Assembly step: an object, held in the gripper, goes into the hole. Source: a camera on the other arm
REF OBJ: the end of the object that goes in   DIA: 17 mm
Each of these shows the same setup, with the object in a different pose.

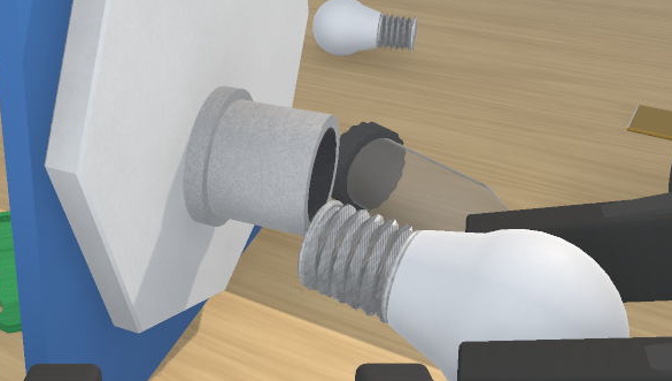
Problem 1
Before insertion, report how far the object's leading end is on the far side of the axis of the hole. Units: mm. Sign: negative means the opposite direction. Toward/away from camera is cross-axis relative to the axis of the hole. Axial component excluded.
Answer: -0.1
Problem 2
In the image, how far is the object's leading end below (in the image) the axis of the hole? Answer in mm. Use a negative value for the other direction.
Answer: 11.7
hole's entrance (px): (322, 176)
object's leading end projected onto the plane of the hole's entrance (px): (309, 240)

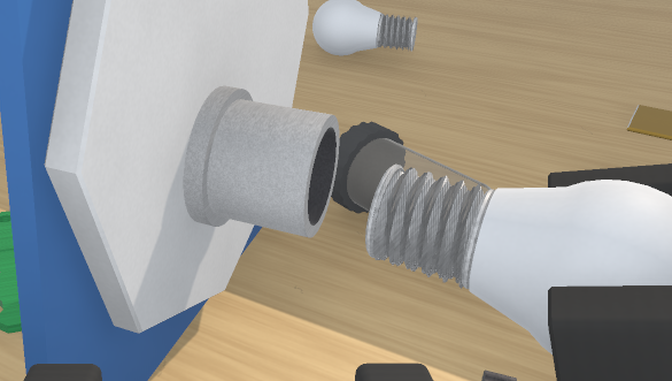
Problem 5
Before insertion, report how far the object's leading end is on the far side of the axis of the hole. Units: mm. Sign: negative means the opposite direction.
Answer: -4.2
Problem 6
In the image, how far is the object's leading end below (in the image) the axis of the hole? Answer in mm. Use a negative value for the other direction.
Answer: 3.6
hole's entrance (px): (322, 176)
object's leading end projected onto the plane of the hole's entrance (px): (313, 195)
